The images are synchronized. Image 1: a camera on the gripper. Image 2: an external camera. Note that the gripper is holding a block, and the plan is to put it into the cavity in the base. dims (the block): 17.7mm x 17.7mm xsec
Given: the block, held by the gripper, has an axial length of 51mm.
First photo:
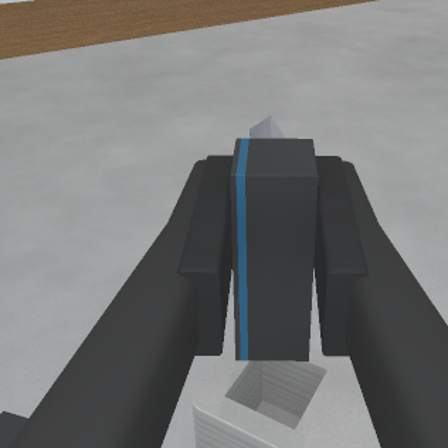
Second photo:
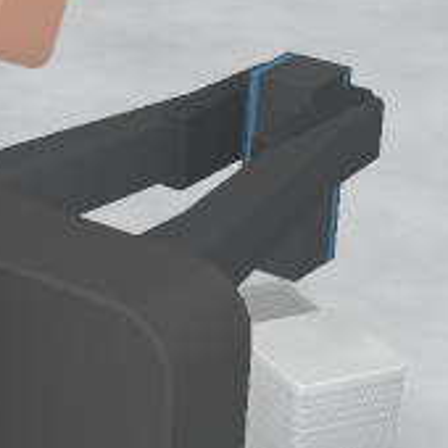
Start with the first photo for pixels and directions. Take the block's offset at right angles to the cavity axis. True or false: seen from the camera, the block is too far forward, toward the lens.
False
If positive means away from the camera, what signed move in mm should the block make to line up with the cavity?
-8.5 mm
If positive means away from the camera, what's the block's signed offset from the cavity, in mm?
+8.5 mm
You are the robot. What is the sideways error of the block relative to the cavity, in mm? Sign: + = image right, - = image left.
-1.4 mm
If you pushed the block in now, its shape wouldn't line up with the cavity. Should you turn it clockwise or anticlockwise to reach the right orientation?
Turn it clockwise.
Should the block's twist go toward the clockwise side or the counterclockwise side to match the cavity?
clockwise
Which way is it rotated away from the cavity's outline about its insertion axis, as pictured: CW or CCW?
CCW
